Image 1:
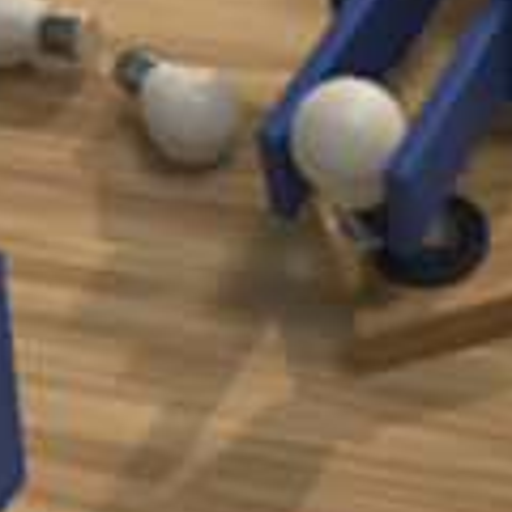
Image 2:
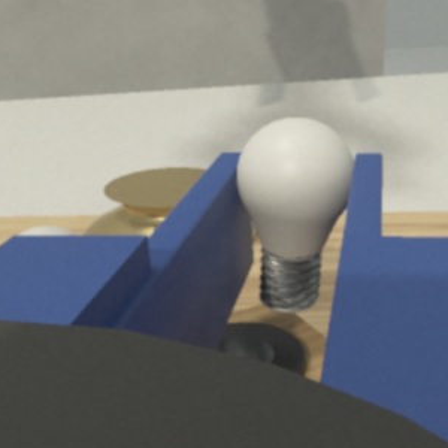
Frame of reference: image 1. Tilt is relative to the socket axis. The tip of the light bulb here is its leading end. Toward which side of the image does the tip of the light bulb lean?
Right
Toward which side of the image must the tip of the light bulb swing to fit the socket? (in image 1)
Left
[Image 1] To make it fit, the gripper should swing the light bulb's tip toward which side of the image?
Left
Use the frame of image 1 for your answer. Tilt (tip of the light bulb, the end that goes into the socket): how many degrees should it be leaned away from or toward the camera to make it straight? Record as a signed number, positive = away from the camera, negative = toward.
2°
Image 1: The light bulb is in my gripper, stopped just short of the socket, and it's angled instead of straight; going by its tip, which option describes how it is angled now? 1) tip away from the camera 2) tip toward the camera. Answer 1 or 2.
2
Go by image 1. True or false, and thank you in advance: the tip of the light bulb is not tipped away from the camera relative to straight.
True
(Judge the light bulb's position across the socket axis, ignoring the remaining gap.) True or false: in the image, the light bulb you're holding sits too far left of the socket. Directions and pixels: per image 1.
True
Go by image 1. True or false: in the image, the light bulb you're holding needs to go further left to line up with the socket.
False
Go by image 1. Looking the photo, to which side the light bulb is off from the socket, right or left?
Left
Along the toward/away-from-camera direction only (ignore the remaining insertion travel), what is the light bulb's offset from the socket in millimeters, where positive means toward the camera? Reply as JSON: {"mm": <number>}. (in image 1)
{"mm": 3.0}
